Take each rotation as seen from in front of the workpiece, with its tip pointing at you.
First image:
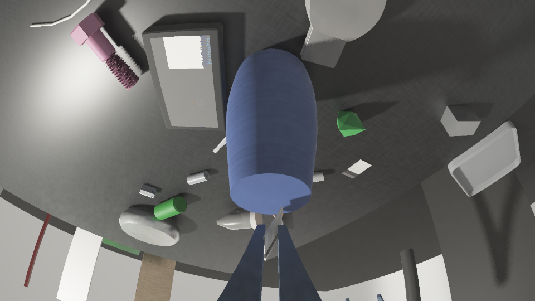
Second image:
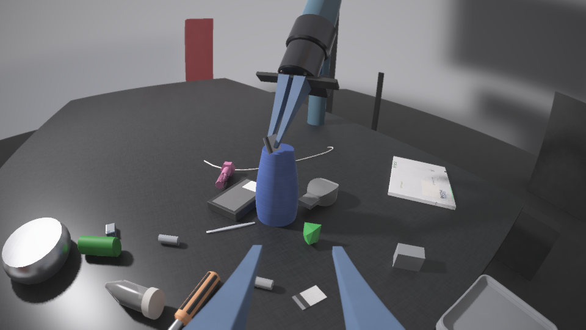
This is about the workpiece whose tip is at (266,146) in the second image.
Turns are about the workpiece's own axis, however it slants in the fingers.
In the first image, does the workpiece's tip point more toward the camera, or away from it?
Away
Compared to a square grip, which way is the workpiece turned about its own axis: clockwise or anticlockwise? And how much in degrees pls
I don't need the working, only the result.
Anticlockwise, 26 degrees
